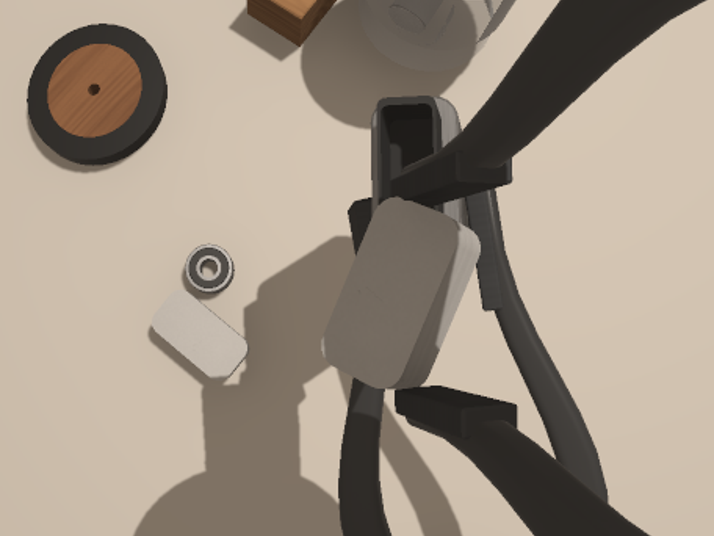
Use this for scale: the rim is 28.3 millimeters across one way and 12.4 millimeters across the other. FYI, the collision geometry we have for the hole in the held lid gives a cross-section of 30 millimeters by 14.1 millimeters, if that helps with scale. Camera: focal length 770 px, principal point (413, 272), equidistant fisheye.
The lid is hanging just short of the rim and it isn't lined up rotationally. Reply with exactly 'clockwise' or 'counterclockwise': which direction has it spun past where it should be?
clockwise
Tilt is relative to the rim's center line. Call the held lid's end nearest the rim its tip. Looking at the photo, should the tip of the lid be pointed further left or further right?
It should be pointed further left.
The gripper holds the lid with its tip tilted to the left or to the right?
The tip is tilted to the right.
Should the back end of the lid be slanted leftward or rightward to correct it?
It should be slanted rightward.
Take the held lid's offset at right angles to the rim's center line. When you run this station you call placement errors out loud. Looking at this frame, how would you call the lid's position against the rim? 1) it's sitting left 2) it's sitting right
2
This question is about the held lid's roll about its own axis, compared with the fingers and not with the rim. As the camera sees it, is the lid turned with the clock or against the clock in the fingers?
with
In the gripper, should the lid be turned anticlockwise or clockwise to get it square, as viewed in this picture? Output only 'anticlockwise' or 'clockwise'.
anticlockwise
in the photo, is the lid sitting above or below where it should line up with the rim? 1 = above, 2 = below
2
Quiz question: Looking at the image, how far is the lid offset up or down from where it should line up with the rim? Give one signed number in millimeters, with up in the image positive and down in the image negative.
-28.0 mm
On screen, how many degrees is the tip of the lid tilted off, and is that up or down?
7.0°, down
